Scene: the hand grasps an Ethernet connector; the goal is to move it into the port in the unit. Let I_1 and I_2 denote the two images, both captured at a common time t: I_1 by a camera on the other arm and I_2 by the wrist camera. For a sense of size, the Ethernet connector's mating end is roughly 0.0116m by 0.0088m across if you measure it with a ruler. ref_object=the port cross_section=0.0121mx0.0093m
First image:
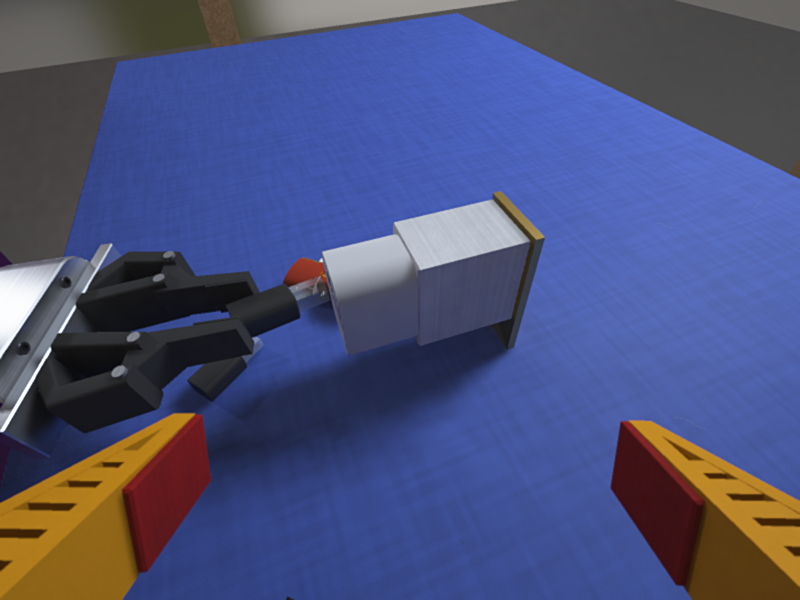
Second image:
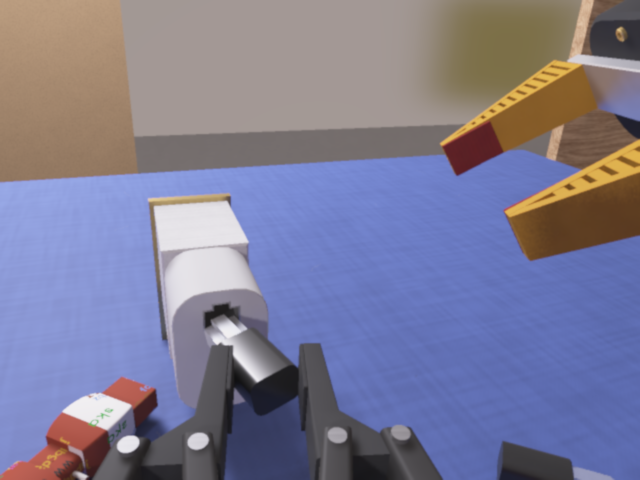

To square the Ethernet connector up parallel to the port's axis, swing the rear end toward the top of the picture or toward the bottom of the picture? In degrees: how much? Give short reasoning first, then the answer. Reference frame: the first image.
Tip at [323, 288]
30 mm back along its center line: [259, 313]
If it were straight, that would be at [256, 305]
The difference has a component of 8.0 px toward the bottom of the picture
At about 2.31 px/mm, that's 8.0 / 2.31 = 3.5 mm
Its rear end leans asin(3.5 / 30) = 7° that way, so its tip points toward the top of the picture
Final answer: 7° up
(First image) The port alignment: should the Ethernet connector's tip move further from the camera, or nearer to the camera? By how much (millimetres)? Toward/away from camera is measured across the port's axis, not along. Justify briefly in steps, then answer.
The first image: tip at [323, 288], port at [330, 284]
The second image: tip at [220, 329], port at [221, 318]
Let g be the gap along the axis, d the offset away from the first image's camera, and s the offset downward in the first image
s ≈ 1.2 mm
In the first image it looks 3.3 mm out along the axis: 1.0 g + 0.05 d = 3.3
In the second image it looks -1.6 mm across the axis (right is positive): -0.86 d + 0.52 s = -1.6
Solving: g = 3.2 mm, d = 2.6 mm
Final answer: 2.6 mm nearer
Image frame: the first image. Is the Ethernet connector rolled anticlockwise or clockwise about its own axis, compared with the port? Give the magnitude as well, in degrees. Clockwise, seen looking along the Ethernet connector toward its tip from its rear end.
10° anticlockwise
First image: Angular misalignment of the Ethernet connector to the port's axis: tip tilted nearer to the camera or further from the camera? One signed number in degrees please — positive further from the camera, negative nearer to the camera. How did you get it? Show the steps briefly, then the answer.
If it were straight, the Ethernet connector would be seen about 88° from end-on
It's seen about 75° from end-on
Its rear end leans 88 - 75 = 13° nearer to the camera, so its tip points further from the camera
Final answer: 13
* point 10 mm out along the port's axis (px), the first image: [308, 289]
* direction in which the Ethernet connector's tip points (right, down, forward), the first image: [0.84, -0.37, 0.41]
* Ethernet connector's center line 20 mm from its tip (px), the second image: [245, 356]
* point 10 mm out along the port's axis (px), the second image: [226, 333]
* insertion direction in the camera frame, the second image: [-0.33, -0.40, 0.86]
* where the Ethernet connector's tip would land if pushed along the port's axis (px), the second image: [219, 324]
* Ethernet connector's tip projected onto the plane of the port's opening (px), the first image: [330, 286]
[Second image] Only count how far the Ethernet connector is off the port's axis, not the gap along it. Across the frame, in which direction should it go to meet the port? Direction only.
right
